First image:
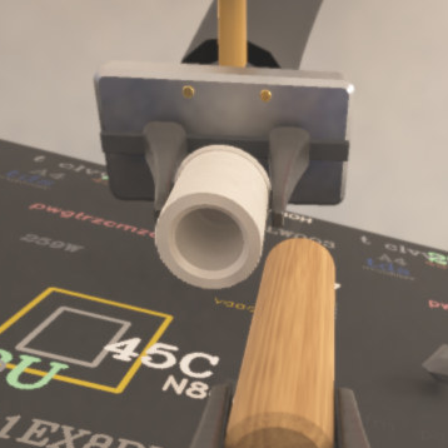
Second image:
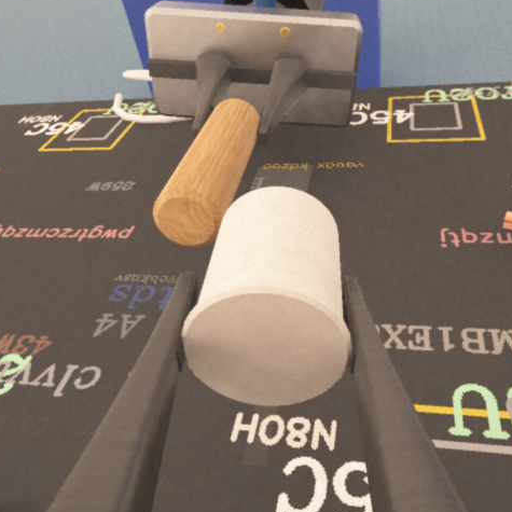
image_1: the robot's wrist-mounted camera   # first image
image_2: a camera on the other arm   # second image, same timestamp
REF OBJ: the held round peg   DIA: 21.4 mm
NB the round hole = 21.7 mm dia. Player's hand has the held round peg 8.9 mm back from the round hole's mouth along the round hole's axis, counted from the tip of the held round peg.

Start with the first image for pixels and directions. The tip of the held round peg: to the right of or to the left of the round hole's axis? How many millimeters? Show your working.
Leading end at [300, 267], round hole at [208, 243]
Gap along the axis ≈ 8.9 mm
Pushed straight in, it lands at [300, 254]
Its miss has a component of 92.1 px right
Scale that way ≈ 3.17 px/mm
Offset = 92.1 / 3.17 = 29.1 mm
Answer: 29.1 mm right
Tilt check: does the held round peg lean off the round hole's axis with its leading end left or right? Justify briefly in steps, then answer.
Leading end at [300, 267]
50 mm back along its center line: [288, 363]
If it were straight, that would be at [300, 365]
The difference has a component of 11.9 px left
At about 4.2 px/mm, that's 11.9 / 4.2 = 2.8 mm
Its back end leans asin(2.8 / 50) = 3° that way, so its leading end points right
Answer: Right
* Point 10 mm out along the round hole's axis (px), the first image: [204, 257]
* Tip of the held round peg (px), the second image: [185, 221]
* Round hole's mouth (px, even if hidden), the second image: [279, 237]
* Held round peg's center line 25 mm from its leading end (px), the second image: [205, 182]
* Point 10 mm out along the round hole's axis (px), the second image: [281, 218]
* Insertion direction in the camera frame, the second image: [-0.03, 0.57, -0.82]
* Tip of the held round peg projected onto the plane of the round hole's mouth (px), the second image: [178, 238]
